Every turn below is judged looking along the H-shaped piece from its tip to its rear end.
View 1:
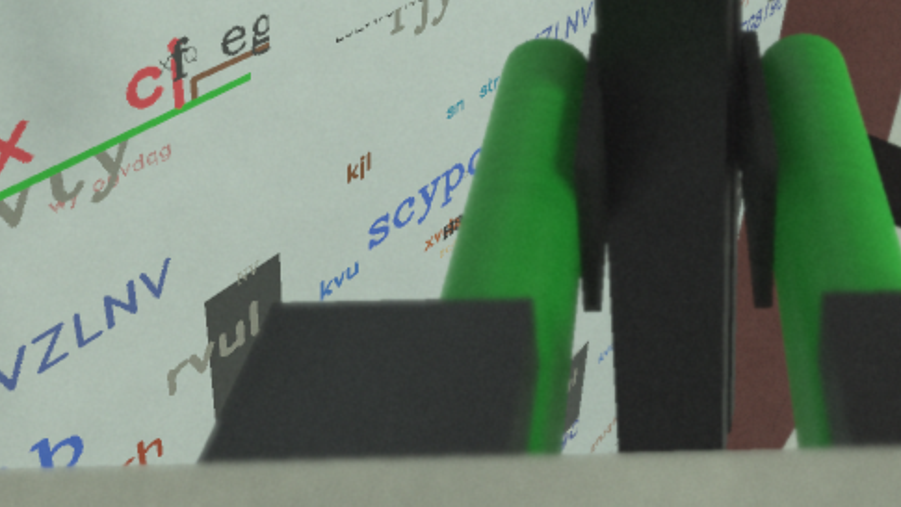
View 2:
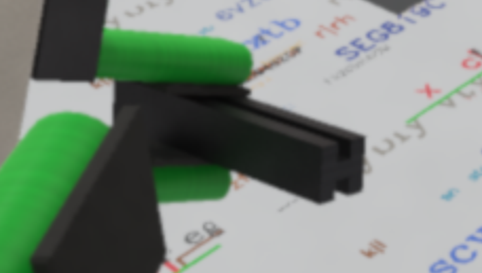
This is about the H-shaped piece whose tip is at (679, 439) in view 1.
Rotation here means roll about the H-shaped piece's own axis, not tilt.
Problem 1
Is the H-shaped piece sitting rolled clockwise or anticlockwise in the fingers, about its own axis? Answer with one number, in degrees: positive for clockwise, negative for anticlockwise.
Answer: -10
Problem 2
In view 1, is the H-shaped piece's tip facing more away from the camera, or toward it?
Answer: Away
